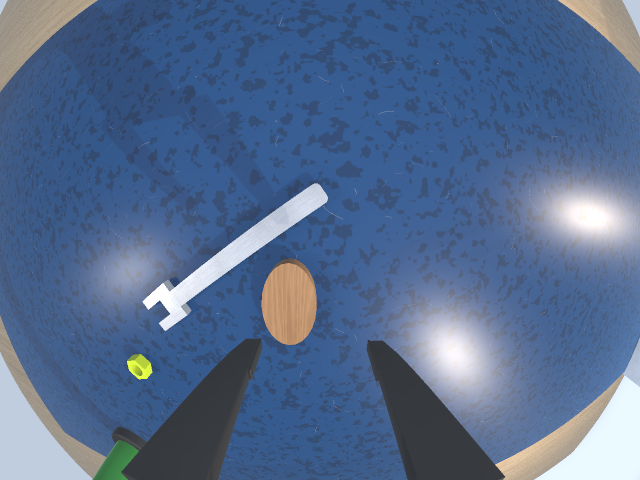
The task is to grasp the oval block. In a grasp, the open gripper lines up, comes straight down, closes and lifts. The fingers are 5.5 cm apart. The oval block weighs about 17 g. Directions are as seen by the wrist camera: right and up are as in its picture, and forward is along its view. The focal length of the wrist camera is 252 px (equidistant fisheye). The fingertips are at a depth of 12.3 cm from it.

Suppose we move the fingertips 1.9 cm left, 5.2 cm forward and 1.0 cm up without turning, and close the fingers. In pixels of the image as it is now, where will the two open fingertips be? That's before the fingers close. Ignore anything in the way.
(251, 301) and (328, 304)

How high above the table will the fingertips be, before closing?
2.1 cm

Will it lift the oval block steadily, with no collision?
No
